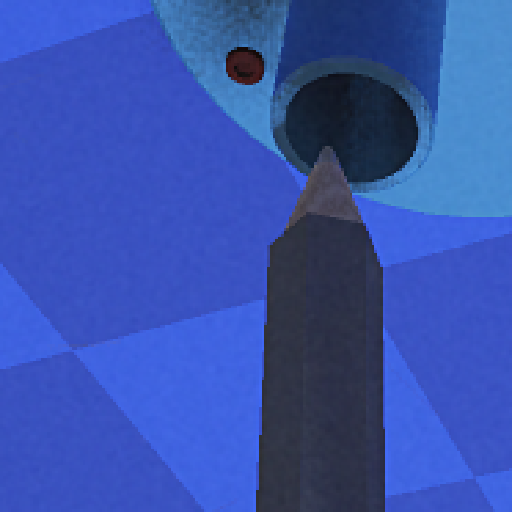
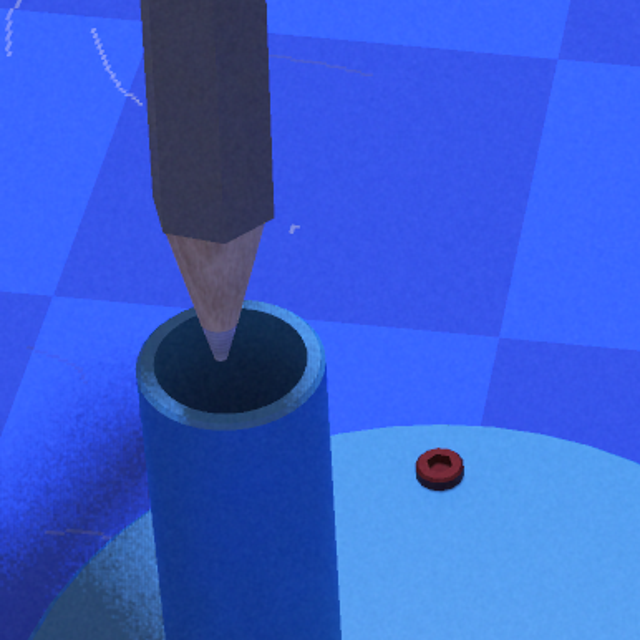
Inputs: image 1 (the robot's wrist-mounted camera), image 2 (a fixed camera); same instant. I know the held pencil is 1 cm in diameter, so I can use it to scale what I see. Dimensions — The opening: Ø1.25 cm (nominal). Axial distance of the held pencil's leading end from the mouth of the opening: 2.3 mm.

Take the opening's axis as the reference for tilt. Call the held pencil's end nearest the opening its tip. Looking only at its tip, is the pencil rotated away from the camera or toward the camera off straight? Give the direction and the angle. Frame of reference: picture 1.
Away from the camera, 3.0°

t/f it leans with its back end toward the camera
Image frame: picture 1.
true

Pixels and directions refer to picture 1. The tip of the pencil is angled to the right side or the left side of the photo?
It is angled to the left side.

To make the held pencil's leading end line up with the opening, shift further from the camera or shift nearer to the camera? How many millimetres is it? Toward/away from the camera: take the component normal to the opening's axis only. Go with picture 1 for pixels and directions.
nearer, 1 mm

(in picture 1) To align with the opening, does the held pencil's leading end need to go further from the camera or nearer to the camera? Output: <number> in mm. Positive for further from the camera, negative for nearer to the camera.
-1
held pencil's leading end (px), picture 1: [327, 150]
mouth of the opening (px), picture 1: [351, 129]
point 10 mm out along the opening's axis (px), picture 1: [341, 201]
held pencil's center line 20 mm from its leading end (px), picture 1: [325, 295]
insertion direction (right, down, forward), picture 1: [0.03, -0.81, 0.58]
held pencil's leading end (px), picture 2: [220, 357]
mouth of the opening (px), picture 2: [230, 360]
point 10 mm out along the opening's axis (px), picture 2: [223, 270]
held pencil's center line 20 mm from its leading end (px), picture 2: [210, 155]
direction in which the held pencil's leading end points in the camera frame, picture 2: [-0.06, 0.81, 0.58]
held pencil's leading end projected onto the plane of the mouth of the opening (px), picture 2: [222, 377]
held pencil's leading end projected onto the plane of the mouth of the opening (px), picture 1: [330, 134]
